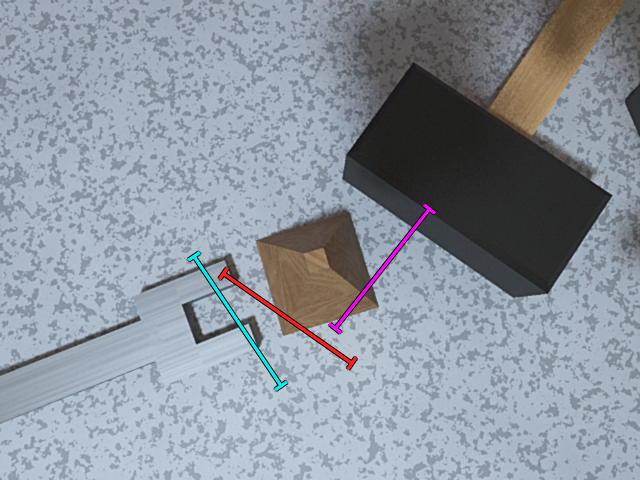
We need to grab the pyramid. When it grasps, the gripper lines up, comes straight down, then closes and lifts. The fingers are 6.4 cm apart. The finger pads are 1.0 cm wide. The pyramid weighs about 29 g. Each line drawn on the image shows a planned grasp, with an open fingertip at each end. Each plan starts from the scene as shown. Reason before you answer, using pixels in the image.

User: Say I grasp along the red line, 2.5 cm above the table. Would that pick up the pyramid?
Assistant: Open fingertips: (223, 273) and (351, 363)
Way in: clear.
The fingers overlap it by 0.5 cm from their tips.
They meet a corner or a slope.
That's too steep for friction to hold.
Answer: No.

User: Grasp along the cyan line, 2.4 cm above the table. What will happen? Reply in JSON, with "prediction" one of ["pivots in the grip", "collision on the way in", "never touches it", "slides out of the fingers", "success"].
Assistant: Open fingertips: (194, 256) and (281, 385)
Way in: clear.
Between the pads: nothing. They close 1.5 cm to the side of it.
Answer: {"prediction": "never touches it"}
